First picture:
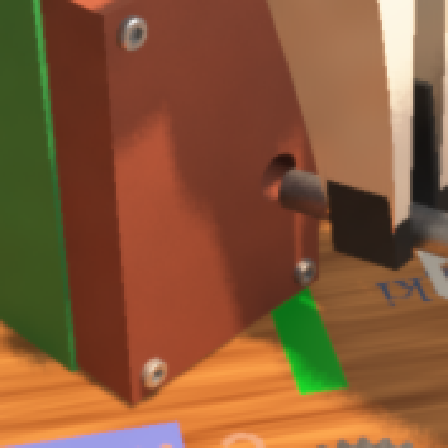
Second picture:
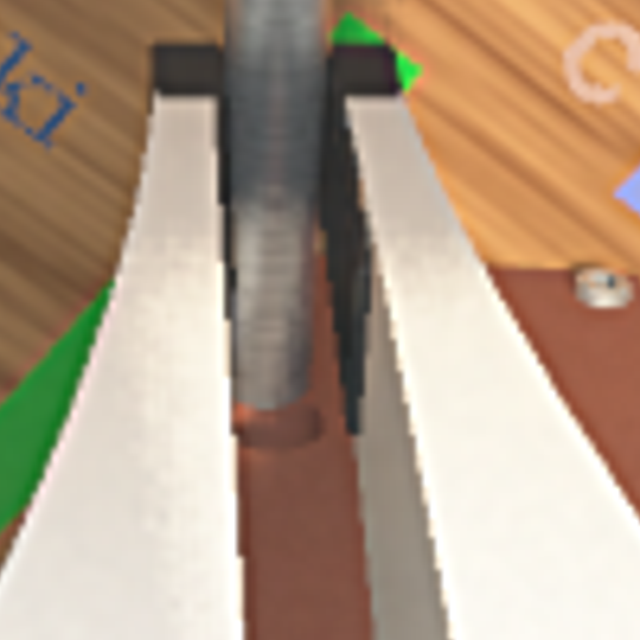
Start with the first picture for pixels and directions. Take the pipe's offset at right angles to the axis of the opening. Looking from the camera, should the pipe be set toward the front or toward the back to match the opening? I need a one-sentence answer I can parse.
It should be set toward the front.
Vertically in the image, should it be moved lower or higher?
Higher
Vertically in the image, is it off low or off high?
Low
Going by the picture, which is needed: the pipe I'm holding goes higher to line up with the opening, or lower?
higher
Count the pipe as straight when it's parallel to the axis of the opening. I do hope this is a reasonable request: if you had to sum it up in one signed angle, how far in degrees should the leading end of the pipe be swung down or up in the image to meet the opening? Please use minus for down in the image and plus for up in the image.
+9.4°
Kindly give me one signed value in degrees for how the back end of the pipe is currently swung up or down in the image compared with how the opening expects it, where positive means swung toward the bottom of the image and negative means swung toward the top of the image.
-9.4°
